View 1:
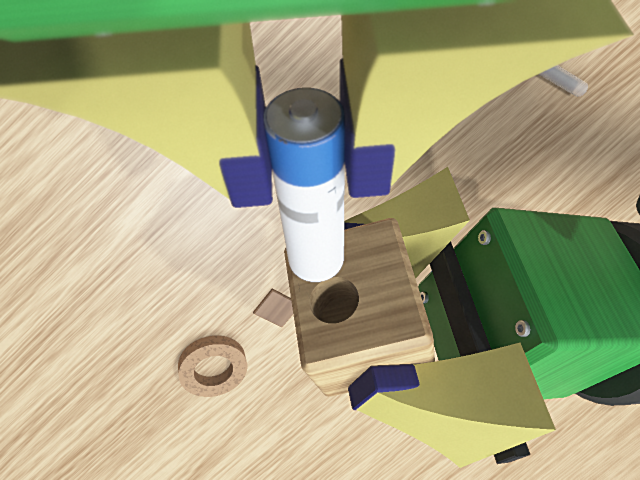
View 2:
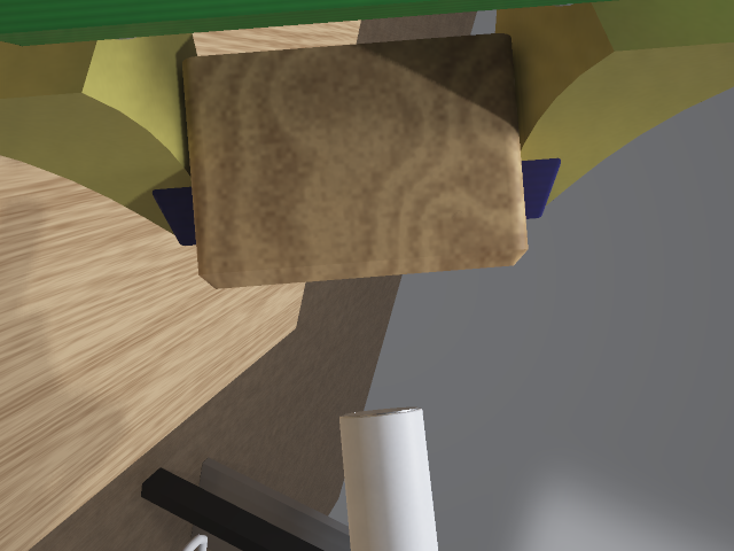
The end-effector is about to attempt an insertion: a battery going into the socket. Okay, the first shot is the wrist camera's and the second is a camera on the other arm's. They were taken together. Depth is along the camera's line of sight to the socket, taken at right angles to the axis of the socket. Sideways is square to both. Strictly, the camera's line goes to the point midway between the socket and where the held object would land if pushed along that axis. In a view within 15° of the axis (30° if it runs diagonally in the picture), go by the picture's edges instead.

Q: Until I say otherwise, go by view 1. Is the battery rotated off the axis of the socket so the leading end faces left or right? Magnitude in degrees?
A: 10.0 deg left
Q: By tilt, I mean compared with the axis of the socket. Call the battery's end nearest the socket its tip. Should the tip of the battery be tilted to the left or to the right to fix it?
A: The tip should be tilted to the right.
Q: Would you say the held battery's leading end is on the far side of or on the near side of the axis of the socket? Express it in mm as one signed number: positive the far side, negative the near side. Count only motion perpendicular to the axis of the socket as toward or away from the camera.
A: 1.6
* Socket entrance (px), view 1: [334, 299]
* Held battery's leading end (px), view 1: [316, 257]
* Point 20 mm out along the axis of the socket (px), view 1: [319, 268]
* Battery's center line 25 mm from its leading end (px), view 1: [311, 200]
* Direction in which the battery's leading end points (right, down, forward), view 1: [0.04, 0.53, 0.85]
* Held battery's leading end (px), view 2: [380, 411]
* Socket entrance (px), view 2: [379, 276]
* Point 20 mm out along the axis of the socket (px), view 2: [389, 392]
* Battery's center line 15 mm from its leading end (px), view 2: [389, 503]
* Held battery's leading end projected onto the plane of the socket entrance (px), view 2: [369, 276]
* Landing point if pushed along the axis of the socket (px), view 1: [333, 294]
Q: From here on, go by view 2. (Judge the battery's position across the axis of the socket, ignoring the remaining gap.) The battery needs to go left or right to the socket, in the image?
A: Right
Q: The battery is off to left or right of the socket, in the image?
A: Left
